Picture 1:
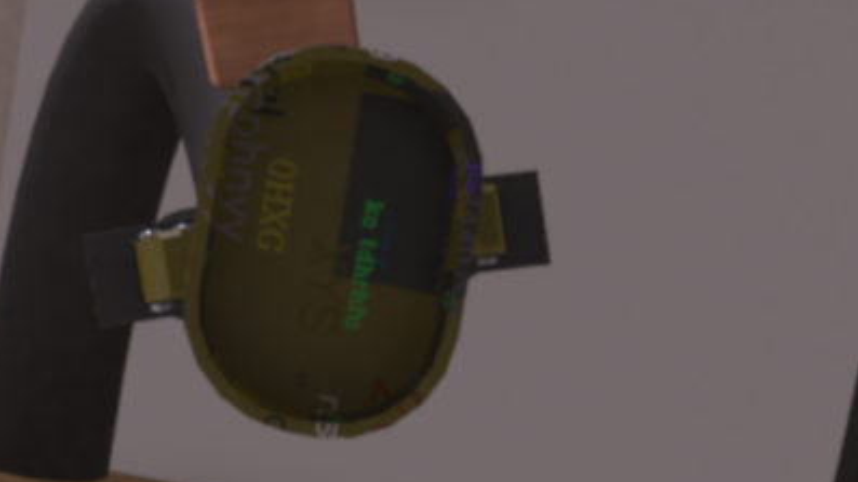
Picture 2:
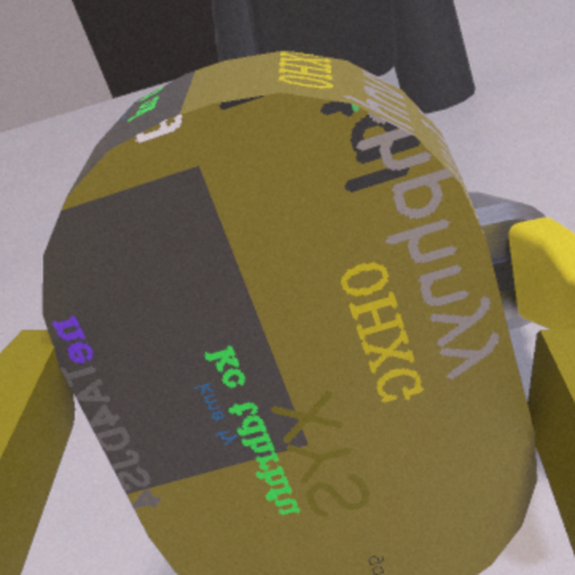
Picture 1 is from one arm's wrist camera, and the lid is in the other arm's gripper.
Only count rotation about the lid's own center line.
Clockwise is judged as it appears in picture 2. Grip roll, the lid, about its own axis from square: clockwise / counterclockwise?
Counterclockwise
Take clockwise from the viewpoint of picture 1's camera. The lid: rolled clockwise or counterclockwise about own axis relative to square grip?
Clockwise
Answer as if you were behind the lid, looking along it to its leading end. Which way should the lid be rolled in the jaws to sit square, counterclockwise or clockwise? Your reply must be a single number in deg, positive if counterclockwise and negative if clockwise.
-18
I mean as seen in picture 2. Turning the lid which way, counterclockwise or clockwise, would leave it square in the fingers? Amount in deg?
Clockwise, 18°
